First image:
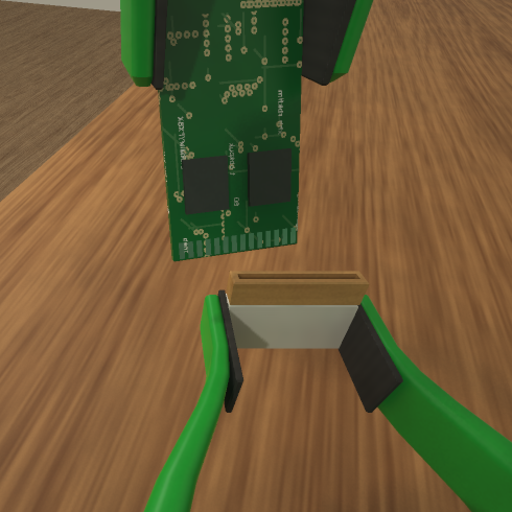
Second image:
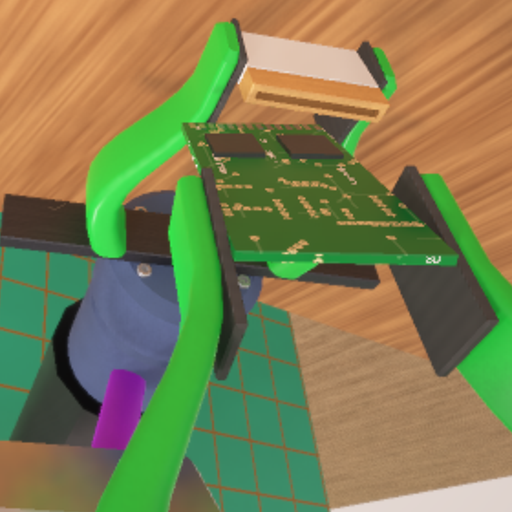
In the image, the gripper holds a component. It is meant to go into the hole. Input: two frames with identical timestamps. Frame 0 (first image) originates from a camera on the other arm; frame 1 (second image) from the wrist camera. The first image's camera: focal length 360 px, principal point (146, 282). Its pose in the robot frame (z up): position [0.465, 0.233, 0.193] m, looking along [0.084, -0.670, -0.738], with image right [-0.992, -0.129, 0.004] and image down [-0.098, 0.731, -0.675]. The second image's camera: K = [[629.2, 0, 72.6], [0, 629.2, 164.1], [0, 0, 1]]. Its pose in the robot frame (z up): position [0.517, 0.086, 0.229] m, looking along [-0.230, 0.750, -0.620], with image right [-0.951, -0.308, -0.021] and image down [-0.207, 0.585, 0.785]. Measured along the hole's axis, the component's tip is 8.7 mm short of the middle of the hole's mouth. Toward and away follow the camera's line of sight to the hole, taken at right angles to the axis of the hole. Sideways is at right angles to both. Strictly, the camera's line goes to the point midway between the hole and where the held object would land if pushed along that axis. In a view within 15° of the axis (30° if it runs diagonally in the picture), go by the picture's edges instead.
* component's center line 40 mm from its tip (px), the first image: (229, 49)

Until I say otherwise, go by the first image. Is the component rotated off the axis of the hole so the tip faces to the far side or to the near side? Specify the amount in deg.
near side, 16°

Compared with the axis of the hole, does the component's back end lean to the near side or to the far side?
far side
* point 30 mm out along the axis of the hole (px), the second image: (364, 199)
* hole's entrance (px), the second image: (318, 104)

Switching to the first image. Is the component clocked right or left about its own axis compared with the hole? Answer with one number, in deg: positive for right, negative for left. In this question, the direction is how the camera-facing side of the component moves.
11
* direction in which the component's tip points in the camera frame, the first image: [0.10, 0.95, 0.31]
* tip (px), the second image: (249, 126)
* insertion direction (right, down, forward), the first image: [0.00, 0.79, 0.61]

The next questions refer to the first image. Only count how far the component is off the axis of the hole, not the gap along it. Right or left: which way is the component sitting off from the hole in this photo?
left
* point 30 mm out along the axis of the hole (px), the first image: (338, 153)
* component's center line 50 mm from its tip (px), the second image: (330, 238)
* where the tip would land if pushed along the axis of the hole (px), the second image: (241, 102)
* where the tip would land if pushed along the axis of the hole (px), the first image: (229, 282)
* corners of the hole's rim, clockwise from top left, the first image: (237, 273), (356, 273), (360, 278), (239, 278)

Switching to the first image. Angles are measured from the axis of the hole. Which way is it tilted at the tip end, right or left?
right

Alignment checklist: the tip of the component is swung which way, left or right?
right
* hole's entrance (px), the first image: (298, 276)
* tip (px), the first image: (235, 252)

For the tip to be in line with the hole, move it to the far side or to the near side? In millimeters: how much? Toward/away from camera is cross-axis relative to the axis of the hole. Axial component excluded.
far side, 9 mm

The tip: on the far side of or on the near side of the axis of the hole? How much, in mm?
near side, 9 mm

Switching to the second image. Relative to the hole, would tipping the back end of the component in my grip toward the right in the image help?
No

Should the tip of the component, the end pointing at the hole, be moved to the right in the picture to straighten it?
Yes
